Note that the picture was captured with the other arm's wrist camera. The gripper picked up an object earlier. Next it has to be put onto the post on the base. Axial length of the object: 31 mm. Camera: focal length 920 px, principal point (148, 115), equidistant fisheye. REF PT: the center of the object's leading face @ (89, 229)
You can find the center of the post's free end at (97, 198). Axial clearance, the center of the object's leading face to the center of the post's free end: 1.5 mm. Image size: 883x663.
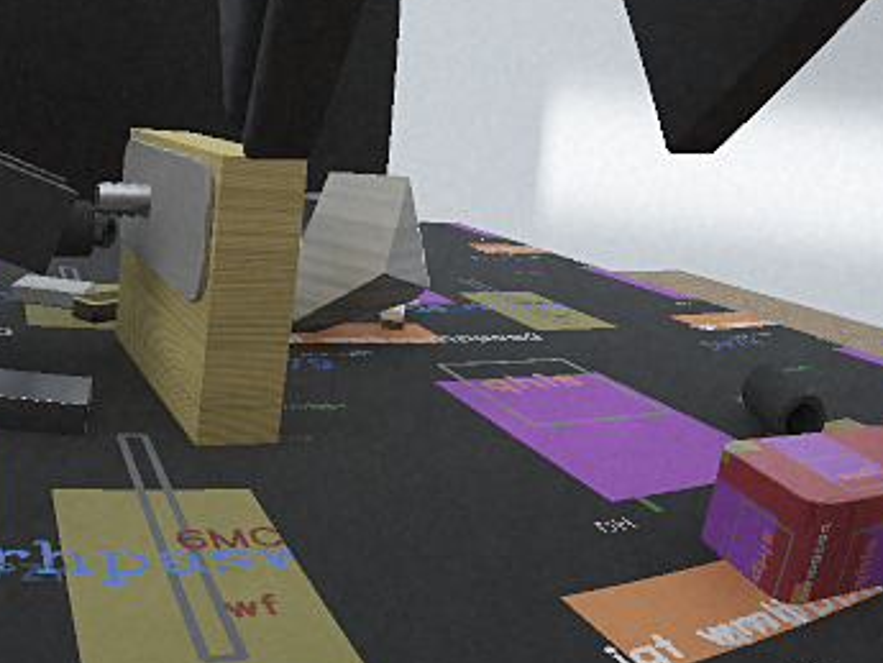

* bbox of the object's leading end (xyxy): [83, 201, 95, 257]
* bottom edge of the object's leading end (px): (88, 257)
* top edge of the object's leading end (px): (90, 201)
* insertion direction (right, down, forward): [0.97, 0.07, 0.23]
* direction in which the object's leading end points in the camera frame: [0.96, 0.05, 0.28]
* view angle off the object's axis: 77°
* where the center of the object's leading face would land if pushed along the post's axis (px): (94, 229)

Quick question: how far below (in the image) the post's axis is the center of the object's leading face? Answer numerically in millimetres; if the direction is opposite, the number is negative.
9

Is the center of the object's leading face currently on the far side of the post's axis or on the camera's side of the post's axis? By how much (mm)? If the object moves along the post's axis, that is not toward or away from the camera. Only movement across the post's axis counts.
Can't tell exactly from this view: probably between 6 mm to the camera's side and 10 mm to the far side. I'd look again from closer, or from another side.

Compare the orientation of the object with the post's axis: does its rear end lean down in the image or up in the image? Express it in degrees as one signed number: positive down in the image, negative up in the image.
1
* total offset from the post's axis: 9 mm
